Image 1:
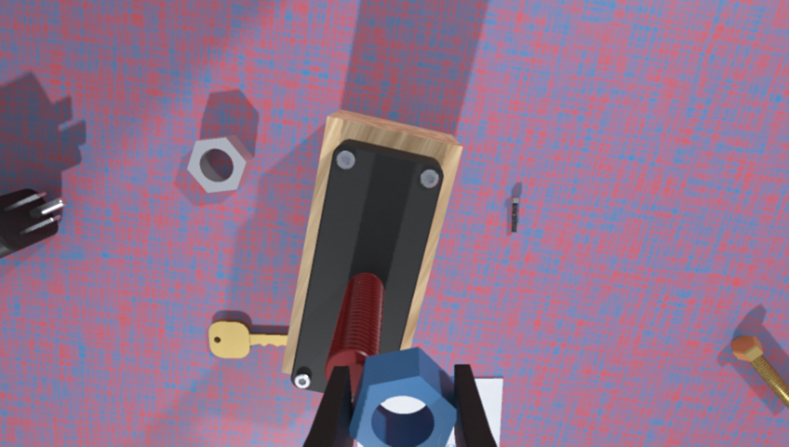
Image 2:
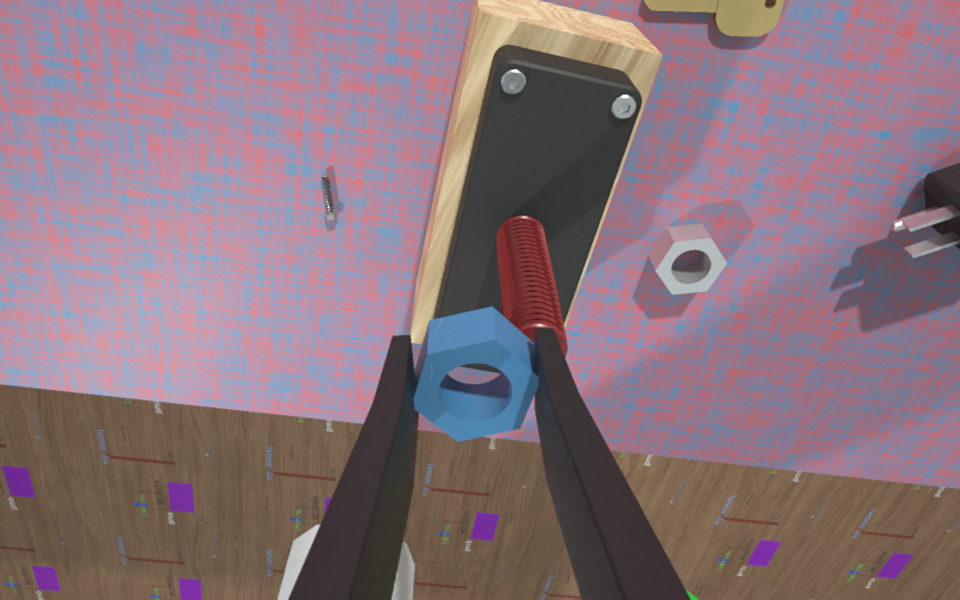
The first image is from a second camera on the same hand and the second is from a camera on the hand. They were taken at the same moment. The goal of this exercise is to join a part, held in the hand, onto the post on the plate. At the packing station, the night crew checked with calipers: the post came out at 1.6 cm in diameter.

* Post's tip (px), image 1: (350, 373)
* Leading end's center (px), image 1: (403, 389)
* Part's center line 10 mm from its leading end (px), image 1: (402, 413)
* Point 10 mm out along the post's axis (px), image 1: (347, 394)
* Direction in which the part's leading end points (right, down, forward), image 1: [0.03, -0.31, 0.95]
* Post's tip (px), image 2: (536, 350)
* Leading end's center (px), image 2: (474, 356)
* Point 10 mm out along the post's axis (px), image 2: (540, 376)
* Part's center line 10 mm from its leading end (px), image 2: (475, 382)
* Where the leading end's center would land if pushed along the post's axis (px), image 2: (474, 344)
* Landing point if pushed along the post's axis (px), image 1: (403, 379)
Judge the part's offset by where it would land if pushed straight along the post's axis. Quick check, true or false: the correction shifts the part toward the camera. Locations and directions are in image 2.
False
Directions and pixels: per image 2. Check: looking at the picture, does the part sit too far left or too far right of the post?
Too far left
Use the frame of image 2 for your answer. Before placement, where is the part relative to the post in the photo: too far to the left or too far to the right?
It's too far to the left.
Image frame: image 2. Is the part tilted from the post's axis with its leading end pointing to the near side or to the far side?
Far side
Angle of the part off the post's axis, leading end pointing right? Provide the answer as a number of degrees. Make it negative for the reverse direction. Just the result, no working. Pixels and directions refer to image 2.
-1
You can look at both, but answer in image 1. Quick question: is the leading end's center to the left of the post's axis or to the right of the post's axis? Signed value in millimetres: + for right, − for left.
+15.5
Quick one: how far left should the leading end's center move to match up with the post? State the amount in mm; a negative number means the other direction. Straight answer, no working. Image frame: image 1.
+15.5
